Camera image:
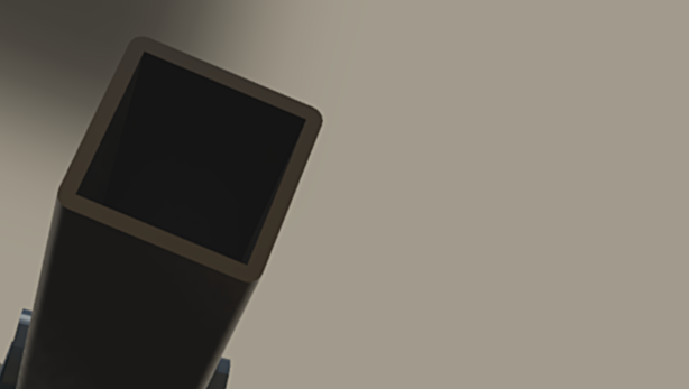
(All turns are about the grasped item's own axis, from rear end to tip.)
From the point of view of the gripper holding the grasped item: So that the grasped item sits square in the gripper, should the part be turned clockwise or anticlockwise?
clockwise
